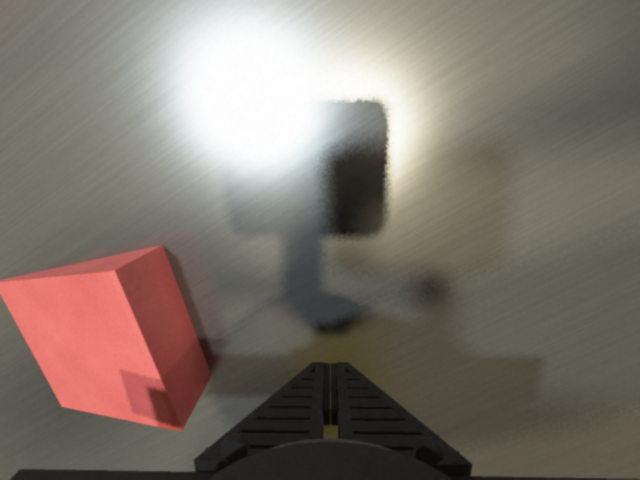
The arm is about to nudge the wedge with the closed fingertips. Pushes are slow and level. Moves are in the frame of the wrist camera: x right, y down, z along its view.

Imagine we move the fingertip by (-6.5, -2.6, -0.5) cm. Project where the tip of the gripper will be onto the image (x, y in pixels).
(132, 296)

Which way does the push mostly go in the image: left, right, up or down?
left

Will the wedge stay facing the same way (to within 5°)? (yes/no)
no
